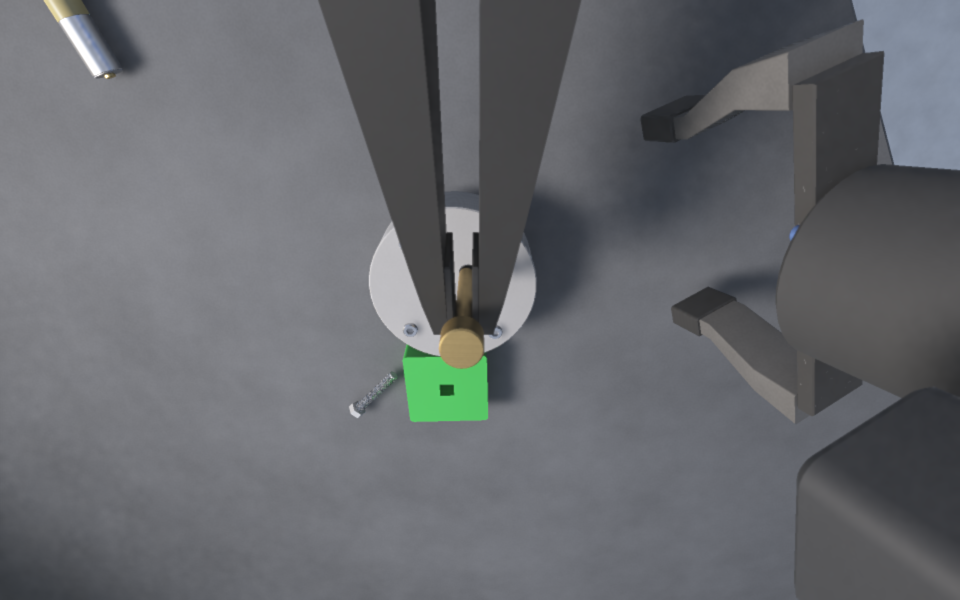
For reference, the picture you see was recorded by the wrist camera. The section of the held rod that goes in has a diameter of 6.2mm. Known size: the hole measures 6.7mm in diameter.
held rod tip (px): [466, 274]
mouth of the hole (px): [468, 272]
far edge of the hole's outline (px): [468, 279]
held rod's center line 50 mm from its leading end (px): [462, 329]
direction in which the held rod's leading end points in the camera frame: [0.00, -0.40, 0.92]
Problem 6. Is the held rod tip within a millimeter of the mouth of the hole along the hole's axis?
yes
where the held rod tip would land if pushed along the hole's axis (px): [466, 274]
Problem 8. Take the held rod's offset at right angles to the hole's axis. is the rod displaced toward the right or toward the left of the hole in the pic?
toward the left
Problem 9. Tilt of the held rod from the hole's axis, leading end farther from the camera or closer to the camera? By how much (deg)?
farther, 4.6°
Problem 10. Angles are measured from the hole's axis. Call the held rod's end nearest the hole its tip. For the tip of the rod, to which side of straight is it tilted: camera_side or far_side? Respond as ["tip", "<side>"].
["tip", "far_side"]
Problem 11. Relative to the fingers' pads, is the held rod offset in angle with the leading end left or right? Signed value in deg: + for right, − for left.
0.0
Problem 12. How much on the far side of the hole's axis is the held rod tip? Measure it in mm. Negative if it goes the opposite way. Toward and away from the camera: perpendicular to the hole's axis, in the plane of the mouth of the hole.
0.9
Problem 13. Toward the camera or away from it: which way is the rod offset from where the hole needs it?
Away
